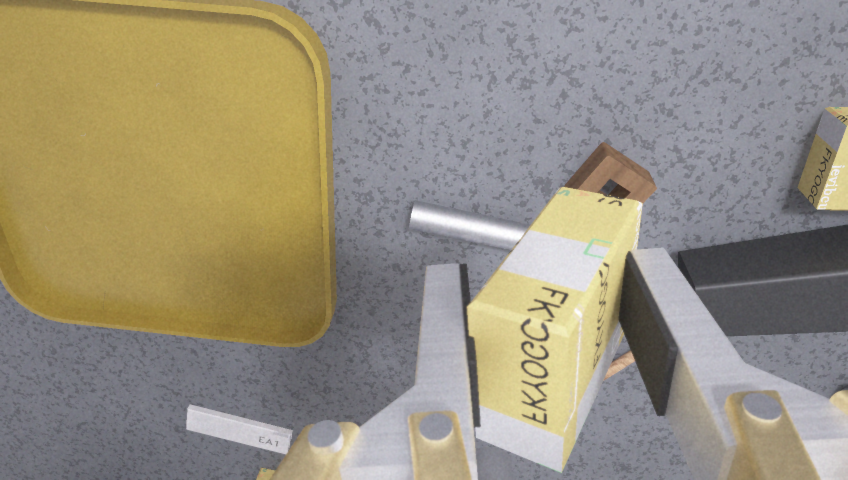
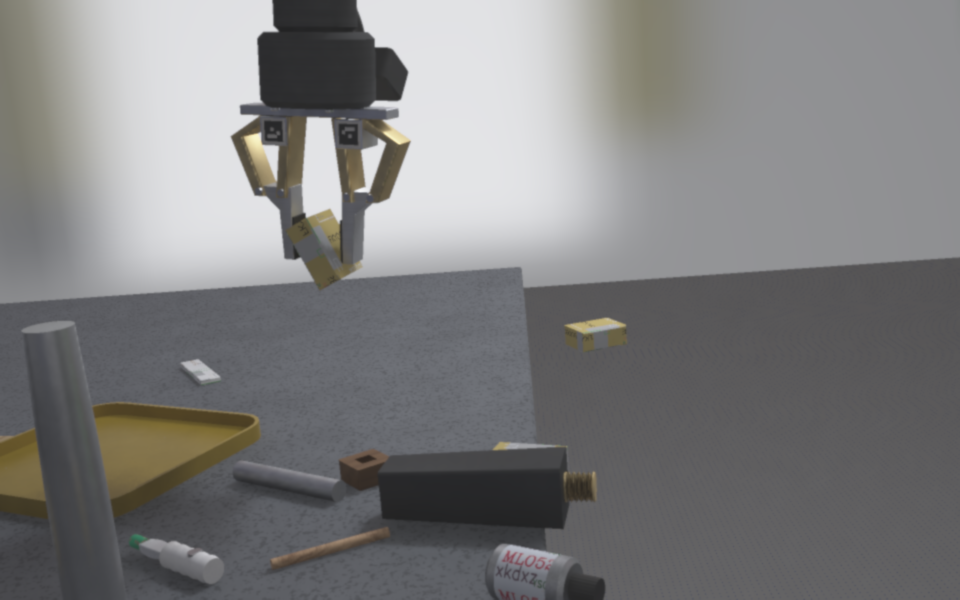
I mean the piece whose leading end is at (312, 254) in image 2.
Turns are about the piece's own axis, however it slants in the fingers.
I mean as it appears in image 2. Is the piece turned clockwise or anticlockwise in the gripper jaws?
anticlockwise
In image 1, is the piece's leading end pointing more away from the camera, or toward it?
away
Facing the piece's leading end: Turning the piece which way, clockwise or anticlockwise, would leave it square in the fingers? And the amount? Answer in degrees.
clockwise, 31°
